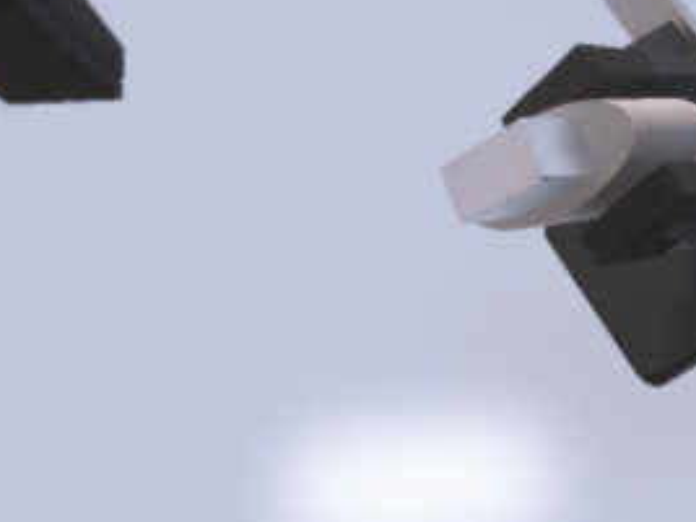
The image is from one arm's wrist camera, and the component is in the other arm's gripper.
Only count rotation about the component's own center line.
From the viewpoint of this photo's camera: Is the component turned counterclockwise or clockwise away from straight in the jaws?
clockwise
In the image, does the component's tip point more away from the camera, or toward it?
toward
